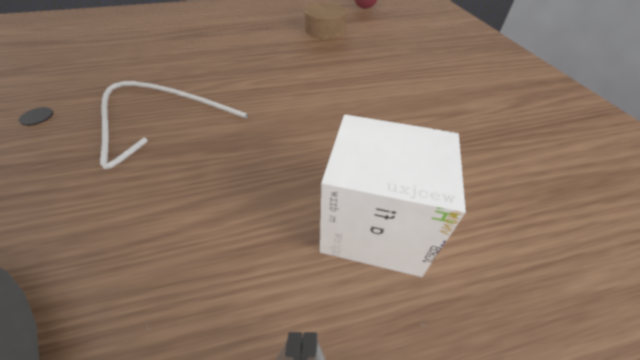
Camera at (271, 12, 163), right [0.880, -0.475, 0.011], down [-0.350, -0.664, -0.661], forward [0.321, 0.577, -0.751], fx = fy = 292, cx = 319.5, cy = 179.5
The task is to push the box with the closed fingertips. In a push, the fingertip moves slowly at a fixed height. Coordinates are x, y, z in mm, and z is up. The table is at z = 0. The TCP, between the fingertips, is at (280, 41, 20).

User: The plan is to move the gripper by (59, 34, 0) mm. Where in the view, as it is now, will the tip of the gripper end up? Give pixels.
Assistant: (369, 230)

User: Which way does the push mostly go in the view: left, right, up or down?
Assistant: up

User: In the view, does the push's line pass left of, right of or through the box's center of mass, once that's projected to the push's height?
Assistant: Through it

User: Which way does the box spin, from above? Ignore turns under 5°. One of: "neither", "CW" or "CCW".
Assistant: neither

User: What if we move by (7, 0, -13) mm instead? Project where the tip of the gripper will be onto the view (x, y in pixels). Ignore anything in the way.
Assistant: (317, 344)

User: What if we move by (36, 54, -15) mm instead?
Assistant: (317, 234)
